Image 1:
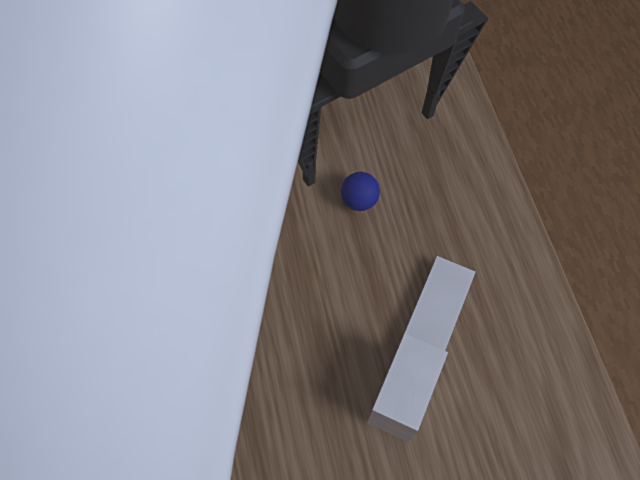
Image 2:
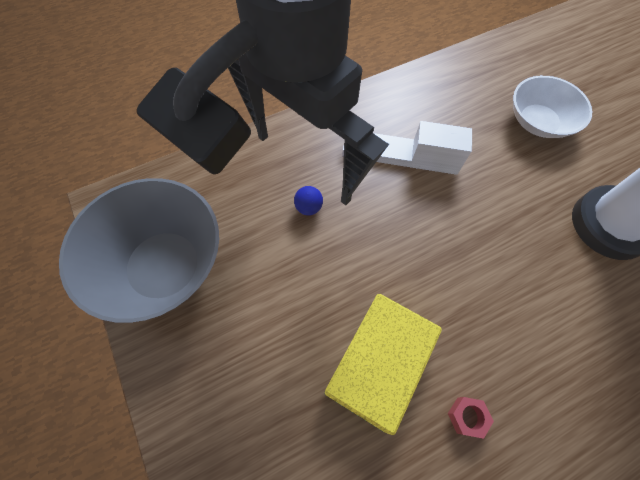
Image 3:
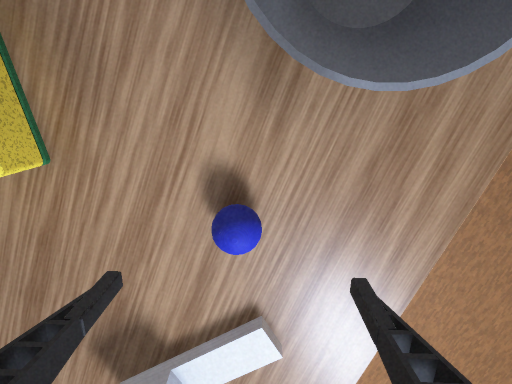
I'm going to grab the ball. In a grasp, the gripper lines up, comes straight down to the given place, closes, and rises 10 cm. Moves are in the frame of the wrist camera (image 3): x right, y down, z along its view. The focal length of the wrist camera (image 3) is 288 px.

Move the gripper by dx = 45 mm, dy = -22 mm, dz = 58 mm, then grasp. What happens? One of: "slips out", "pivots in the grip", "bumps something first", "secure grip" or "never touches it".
bumps something first

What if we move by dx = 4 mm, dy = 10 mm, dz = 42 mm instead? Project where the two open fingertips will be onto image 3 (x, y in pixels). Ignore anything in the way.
[160, 274] and [334, 279]

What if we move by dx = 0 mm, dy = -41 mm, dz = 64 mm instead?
[165, 191] and [319, 195]
